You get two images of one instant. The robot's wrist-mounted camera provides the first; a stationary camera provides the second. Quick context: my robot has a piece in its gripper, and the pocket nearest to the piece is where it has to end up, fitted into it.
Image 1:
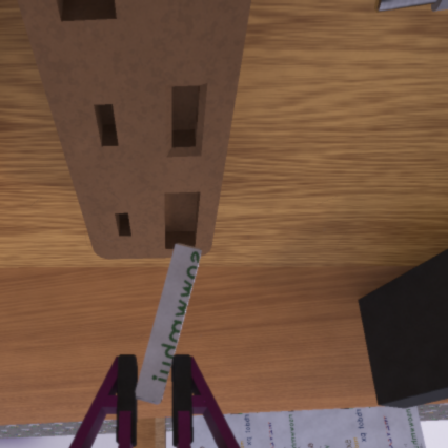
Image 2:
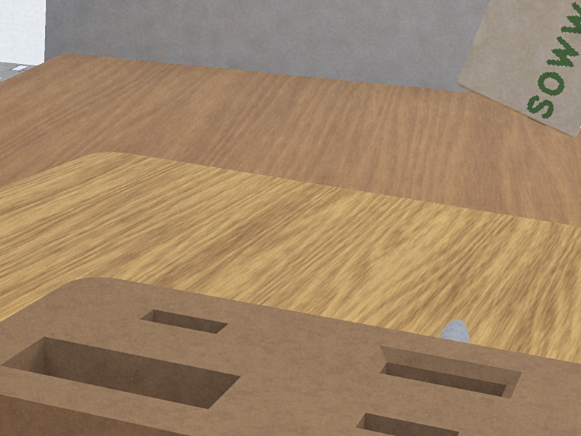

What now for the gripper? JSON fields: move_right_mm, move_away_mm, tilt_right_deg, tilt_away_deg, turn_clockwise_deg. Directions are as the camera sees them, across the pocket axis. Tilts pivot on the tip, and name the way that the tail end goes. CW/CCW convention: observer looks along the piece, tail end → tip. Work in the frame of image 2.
{"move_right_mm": -7.0, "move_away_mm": 1.0, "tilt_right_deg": -14, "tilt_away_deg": 19, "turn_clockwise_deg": -2}
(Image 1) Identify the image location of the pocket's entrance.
(184, 123)
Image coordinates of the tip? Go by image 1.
(187, 256)
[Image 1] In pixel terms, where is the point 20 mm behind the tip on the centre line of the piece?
(170, 320)
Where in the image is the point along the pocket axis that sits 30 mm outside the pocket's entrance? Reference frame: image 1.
(187, 198)
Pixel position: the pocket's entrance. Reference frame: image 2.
(442, 370)
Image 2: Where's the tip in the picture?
(520, 103)
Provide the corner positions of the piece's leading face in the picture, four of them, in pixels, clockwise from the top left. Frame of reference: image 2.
(471, 71), (579, 121), (570, 137), (460, 86)
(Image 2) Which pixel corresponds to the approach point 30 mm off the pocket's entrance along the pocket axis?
(463, 194)
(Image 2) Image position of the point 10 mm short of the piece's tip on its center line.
(544, 48)
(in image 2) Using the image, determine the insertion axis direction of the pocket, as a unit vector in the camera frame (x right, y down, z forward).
[-0.08, 0.96, 0.27]
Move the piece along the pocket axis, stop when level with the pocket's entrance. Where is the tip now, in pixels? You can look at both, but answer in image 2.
(485, 378)
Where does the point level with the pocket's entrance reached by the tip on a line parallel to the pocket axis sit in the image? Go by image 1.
(184, 143)
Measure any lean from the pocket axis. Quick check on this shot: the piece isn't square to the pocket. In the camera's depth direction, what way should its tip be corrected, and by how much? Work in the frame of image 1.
Away from the camera, 17°
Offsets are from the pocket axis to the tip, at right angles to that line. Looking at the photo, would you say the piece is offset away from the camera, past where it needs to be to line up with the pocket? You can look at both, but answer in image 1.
Yes
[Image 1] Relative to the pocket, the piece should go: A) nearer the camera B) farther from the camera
A
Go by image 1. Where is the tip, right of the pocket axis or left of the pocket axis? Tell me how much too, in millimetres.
0.4 mm left
